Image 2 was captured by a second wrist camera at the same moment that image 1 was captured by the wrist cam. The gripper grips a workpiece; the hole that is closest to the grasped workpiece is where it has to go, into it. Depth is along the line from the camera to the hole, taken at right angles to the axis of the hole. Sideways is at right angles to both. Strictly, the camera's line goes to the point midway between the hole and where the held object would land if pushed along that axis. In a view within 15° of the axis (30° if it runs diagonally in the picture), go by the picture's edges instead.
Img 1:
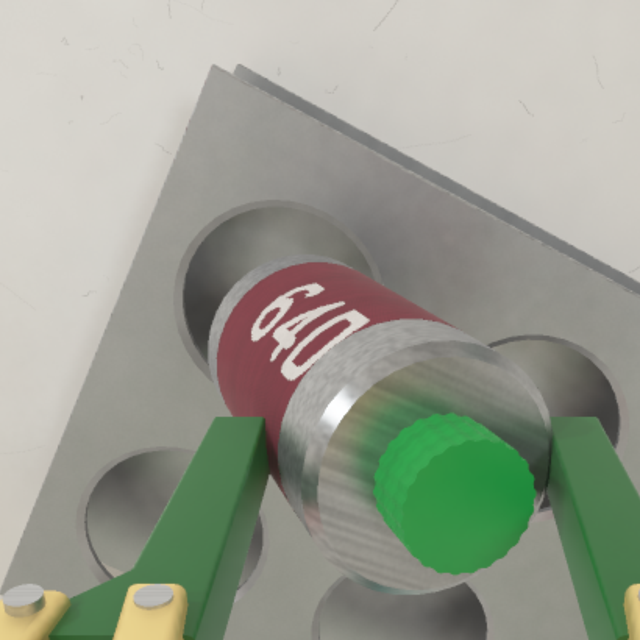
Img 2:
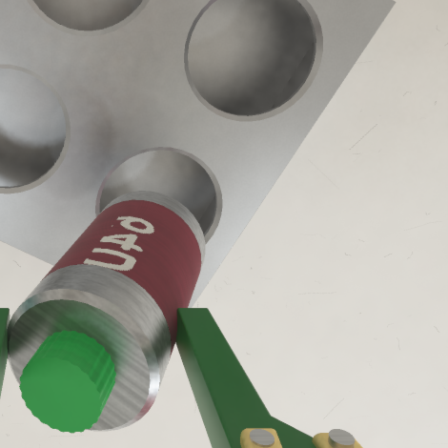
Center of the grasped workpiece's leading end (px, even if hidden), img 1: [300, 347]
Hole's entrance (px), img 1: [280, 309]
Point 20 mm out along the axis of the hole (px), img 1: [270, 329]
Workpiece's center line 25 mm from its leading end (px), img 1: [331, 377]
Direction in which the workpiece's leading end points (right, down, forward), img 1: [-0.36, -0.36, 0.86]
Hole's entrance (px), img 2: [158, 208]
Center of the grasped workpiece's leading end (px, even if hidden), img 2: [149, 242]
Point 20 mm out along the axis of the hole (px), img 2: [166, 225]
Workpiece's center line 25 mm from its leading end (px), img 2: [132, 270]
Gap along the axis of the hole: 36.2 mm
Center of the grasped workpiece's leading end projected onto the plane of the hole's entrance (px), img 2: [138, 208]
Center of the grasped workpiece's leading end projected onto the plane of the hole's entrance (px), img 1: [314, 309]
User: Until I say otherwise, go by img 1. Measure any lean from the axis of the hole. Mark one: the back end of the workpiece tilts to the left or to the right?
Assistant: right
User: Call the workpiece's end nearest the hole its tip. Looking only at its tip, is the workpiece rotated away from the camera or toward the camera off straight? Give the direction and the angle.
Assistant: Away from the camera, 10°
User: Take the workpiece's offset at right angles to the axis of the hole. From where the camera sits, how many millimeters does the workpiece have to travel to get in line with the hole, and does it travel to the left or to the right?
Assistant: 8.3 mm, to the left
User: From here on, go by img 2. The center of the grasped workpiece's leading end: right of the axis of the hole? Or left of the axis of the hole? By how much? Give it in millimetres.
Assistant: 8.5 mm left
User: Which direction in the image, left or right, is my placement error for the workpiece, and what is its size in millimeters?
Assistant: Left, 8.5 mm
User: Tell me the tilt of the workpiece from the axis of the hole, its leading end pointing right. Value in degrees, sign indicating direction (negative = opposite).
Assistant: 20
